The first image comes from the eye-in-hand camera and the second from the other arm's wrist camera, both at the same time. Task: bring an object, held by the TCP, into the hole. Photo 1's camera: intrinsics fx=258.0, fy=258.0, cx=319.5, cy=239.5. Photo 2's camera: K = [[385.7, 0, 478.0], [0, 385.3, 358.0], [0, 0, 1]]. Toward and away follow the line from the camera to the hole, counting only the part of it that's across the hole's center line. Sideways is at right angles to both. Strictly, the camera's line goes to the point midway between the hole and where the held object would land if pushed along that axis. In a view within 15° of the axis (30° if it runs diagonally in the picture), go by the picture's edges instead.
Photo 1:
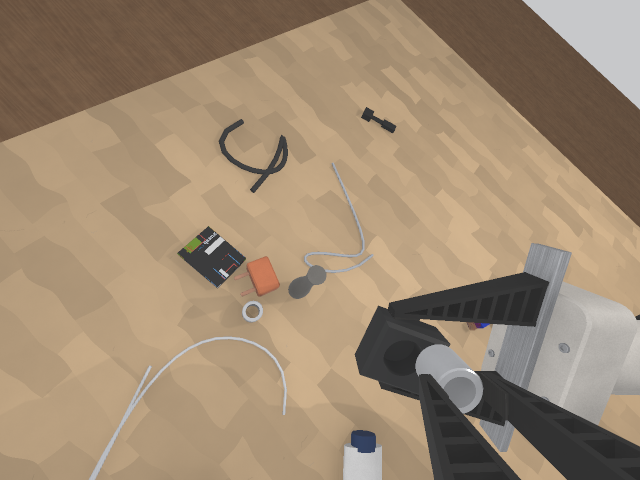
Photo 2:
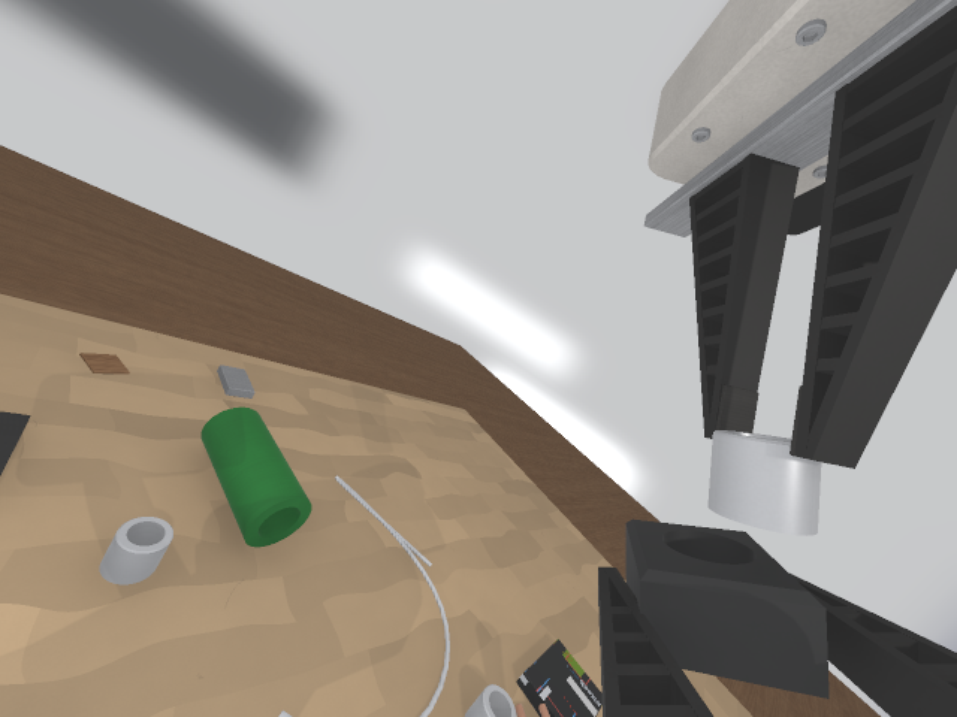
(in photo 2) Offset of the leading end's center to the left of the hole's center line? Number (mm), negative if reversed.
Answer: -11.3

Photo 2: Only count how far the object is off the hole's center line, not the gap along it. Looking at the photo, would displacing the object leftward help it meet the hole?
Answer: Yes

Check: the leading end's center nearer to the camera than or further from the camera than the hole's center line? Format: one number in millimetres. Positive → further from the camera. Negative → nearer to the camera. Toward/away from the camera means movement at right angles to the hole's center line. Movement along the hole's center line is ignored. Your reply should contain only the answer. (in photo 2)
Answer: -6.6

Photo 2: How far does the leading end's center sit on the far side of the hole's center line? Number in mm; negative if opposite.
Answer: -6.6

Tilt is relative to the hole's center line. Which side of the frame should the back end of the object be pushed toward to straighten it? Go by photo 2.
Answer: Left
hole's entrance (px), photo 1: [403, 358]
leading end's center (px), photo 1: [436, 364]
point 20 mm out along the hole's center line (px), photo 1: [418, 386]
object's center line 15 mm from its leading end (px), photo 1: [453, 385]
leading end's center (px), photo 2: [759, 517]
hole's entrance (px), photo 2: [706, 545]
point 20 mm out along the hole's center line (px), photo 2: [705, 469]
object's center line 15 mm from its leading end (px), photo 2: [763, 454]
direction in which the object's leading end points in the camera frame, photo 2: [-0.10, 0.99, -0.06]
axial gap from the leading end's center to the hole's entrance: 11.4 mm
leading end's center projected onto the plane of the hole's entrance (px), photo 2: [760, 566]
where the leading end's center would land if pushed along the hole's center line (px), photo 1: [426, 350]
